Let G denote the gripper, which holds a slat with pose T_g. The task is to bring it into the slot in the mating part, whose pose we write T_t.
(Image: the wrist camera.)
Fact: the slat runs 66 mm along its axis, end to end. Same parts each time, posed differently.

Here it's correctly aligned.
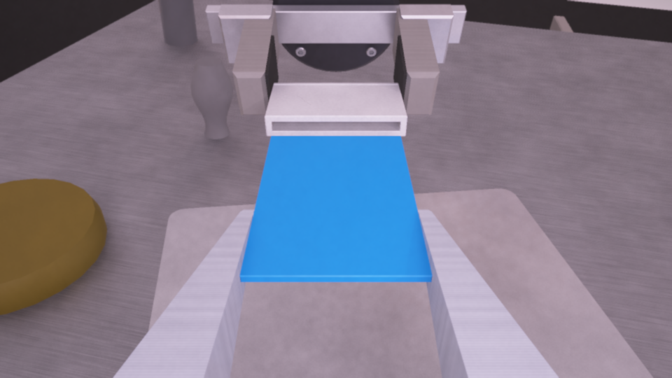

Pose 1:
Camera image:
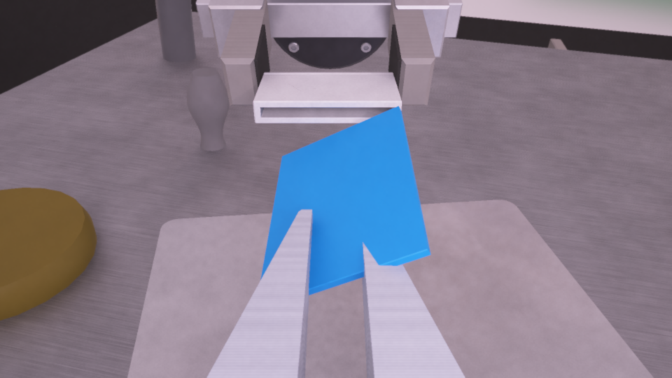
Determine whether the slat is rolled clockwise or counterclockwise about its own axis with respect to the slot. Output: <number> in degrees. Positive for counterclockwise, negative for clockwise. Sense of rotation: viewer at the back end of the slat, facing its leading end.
27
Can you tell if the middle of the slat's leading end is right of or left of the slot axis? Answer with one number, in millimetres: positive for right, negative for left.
4.2
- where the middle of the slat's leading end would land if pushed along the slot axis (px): (339, 128)
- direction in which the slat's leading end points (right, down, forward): [0.01, -0.61, 0.79]
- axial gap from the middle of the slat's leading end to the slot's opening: 4.4 mm

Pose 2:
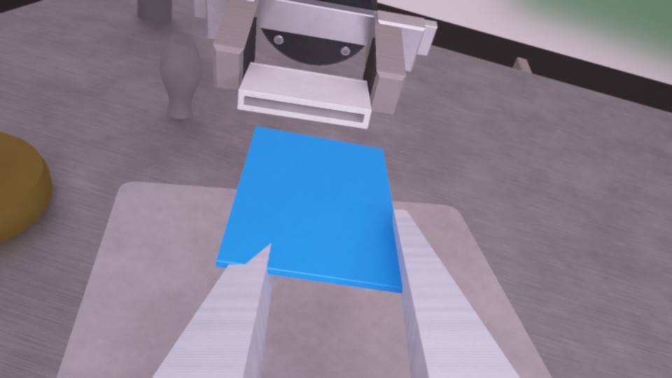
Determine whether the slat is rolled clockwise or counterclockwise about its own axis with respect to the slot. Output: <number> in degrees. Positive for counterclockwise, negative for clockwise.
-2
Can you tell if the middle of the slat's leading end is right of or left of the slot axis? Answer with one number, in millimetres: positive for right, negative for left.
6.4
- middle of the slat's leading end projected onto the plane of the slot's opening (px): (321, 112)
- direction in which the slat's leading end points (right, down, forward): [0.00, -0.56, 0.83]
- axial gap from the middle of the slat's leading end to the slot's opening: 21.4 mm

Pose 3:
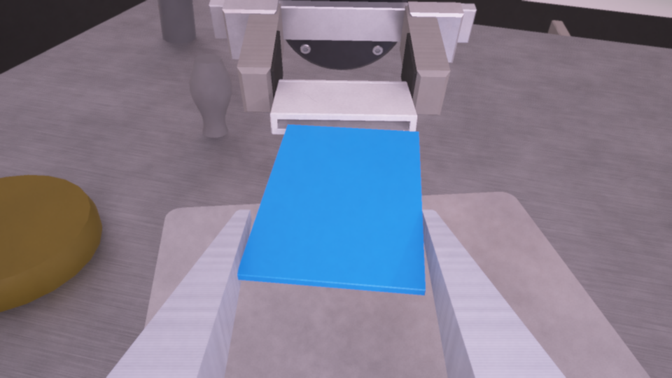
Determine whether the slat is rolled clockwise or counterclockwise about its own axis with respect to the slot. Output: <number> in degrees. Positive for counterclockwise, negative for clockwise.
1
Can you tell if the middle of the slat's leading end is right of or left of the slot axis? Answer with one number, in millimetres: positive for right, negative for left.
2.9
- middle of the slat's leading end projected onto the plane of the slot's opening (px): (352, 124)
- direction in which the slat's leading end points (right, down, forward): [0.11, -0.64, 0.76]
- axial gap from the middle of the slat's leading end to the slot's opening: 4.4 mm

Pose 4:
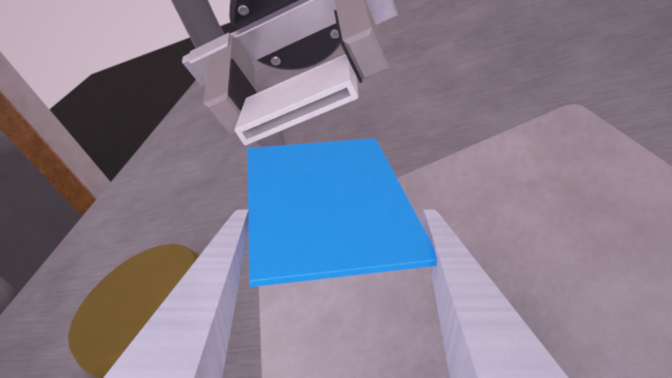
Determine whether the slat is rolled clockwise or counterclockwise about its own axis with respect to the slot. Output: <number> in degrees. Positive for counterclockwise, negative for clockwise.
-25
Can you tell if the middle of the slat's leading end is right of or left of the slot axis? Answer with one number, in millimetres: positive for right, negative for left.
7.6
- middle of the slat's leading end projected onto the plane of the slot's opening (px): (315, 112)
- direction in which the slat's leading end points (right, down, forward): [-0.16, -0.52, 0.84]
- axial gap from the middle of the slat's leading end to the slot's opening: 25.2 mm

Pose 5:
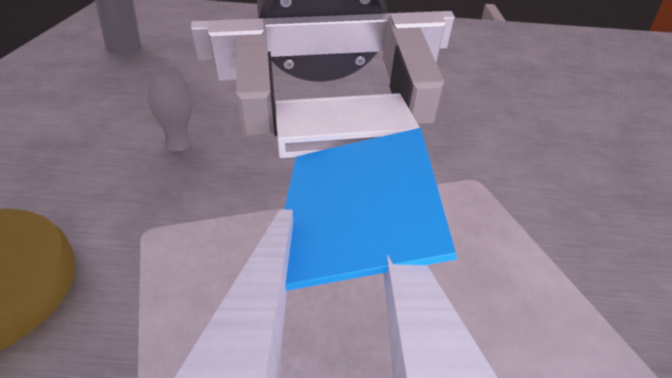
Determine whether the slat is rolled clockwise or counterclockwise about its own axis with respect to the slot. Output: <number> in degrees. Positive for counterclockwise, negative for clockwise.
15
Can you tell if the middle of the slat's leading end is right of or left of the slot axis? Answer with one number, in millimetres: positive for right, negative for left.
2.3
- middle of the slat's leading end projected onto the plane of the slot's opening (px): (356, 139)
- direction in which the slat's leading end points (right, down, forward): [0.03, -0.53, 0.85]
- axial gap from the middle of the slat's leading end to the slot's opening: 3.4 mm

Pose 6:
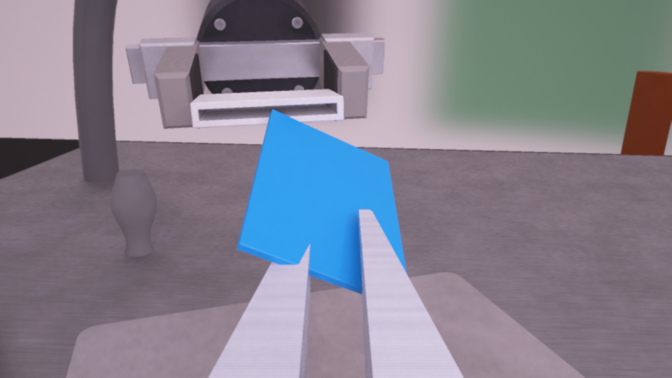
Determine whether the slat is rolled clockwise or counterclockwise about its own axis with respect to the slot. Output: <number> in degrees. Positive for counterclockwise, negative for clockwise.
-27
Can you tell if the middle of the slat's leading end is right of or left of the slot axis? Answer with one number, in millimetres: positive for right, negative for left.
20.3
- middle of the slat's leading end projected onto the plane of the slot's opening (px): (330, 137)
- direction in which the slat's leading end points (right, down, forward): [0.00, -0.58, 0.82]
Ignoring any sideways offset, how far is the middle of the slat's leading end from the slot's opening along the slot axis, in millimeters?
Can't tell exactly from nearly end-on: roughly 0 to 13 mm. A side view would help.

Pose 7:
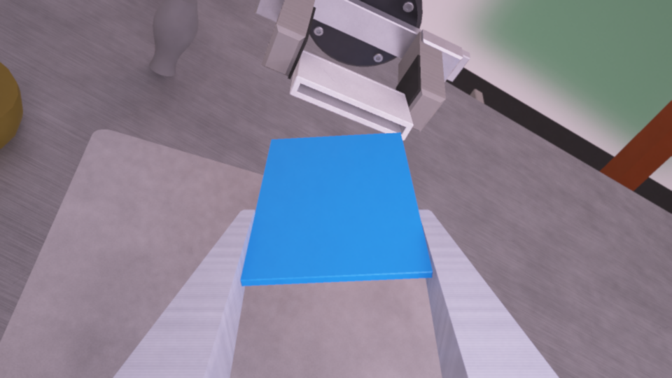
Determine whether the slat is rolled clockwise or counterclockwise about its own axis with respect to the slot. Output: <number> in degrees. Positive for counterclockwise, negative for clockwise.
28
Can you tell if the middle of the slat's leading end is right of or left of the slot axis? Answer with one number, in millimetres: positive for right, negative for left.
-6.4
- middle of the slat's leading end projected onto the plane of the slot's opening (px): (335, 103)
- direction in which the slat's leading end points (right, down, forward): [0.00, -0.58, 0.82]
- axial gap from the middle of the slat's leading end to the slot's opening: 27.4 mm
